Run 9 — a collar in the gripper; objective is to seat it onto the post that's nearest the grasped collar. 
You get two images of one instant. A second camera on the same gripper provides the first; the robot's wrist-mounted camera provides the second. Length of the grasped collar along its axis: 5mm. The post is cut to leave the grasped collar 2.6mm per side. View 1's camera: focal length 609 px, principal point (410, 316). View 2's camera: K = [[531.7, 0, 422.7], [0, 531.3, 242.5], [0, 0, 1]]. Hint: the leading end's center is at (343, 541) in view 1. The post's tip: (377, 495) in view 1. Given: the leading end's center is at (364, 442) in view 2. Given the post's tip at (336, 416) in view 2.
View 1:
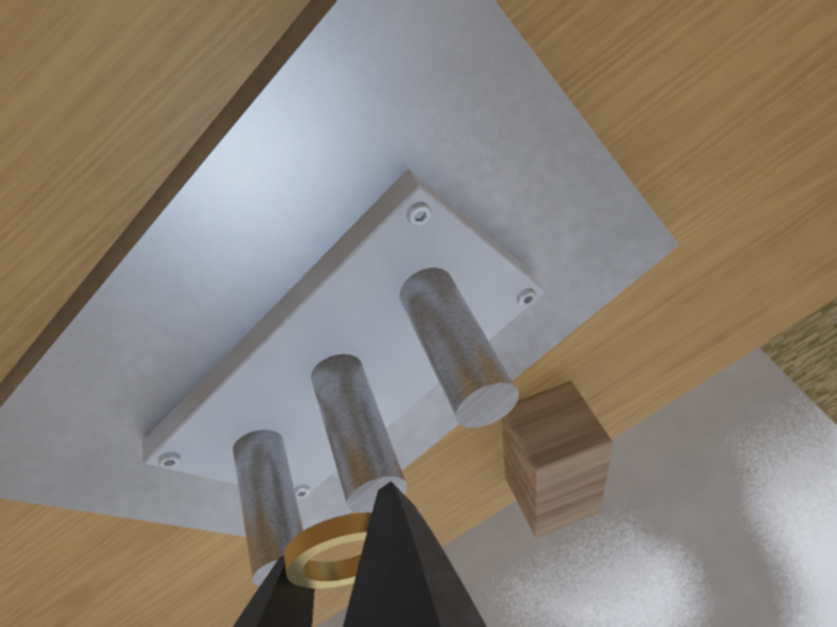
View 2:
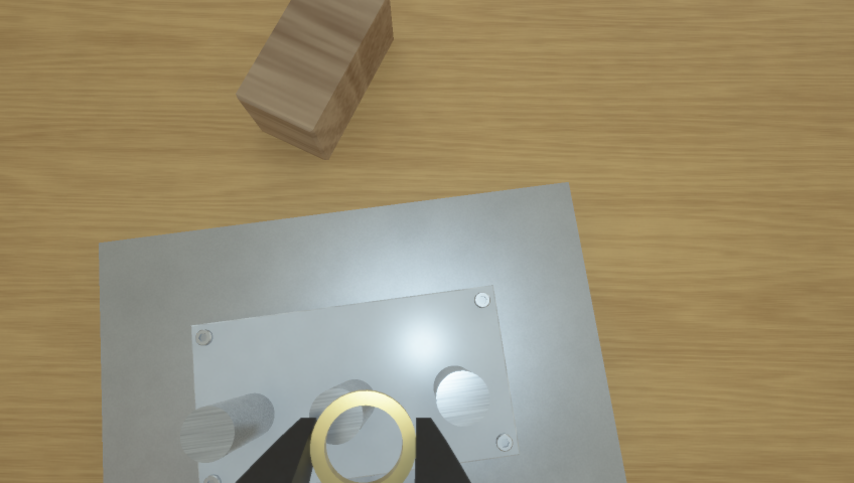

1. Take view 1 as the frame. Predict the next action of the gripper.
Swing the collar's tail end 4° right, pivoting on its leading end. Move the collar 11.4 mm right. Then slide it straight on.
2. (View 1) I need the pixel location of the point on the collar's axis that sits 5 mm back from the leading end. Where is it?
(347, 561)
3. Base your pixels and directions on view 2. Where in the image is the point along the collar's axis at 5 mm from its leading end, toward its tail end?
(363, 445)
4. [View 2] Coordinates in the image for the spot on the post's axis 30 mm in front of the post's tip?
(316, 432)
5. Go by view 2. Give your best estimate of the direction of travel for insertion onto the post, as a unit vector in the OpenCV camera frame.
[0.00, 0.19, 0.98]
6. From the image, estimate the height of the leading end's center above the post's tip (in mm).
9.0
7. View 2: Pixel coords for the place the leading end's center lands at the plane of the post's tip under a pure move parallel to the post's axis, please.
(367, 436)
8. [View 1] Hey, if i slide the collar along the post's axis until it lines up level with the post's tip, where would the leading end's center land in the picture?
(334, 509)
